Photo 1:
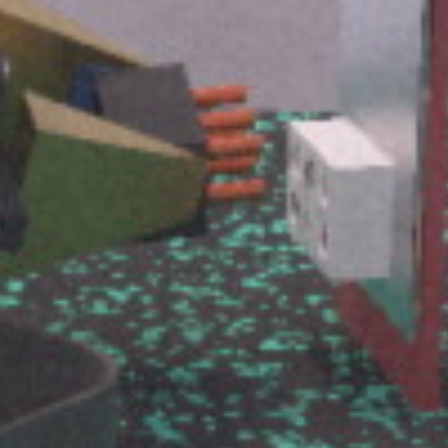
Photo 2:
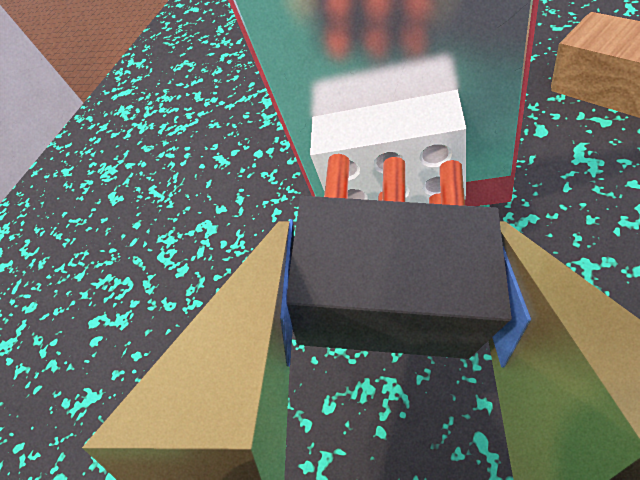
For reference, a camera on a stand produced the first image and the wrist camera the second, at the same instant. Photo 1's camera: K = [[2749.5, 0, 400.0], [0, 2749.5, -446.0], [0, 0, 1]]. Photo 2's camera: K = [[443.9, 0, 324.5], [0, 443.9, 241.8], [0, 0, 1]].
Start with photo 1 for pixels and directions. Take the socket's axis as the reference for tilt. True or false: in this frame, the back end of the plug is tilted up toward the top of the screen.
False
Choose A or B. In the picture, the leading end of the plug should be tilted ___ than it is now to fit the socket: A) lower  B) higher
A
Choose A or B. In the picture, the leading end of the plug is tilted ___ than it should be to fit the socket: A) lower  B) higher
B
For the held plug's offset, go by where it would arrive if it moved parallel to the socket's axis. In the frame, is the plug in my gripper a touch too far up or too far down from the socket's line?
up
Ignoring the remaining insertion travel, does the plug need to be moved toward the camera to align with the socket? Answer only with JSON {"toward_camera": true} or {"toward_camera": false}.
{"toward_camera": false}
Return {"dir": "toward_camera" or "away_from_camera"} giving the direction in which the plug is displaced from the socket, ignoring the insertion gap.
{"dir": "toward_camera"}
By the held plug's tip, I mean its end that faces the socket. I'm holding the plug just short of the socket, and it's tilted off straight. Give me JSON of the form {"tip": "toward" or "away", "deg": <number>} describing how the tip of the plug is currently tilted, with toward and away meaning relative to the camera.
{"tip": "toward", "deg": 5.8}
